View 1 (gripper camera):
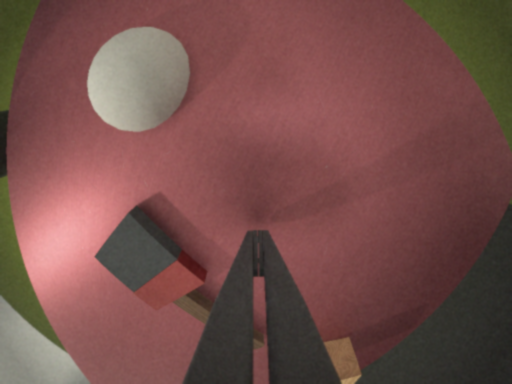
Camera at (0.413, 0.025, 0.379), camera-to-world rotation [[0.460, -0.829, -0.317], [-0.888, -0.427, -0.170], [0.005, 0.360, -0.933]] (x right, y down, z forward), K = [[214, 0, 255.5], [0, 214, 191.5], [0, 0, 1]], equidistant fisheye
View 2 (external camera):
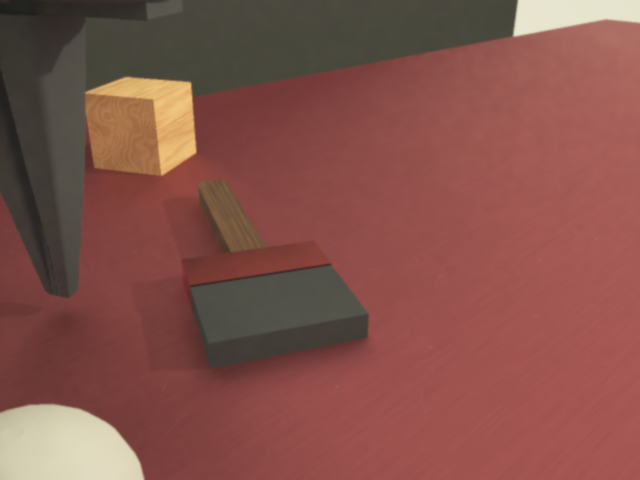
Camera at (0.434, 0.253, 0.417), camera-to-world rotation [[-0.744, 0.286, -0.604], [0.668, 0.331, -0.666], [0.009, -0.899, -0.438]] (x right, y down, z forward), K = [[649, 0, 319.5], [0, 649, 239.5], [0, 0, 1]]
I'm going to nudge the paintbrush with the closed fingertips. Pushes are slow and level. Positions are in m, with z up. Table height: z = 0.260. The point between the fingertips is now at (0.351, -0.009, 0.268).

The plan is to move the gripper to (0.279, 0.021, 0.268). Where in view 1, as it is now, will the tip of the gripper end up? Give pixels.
(180, 285)

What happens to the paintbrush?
It slides along with almost no turn.

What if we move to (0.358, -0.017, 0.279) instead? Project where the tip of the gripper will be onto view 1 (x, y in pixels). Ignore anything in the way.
(276, 240)
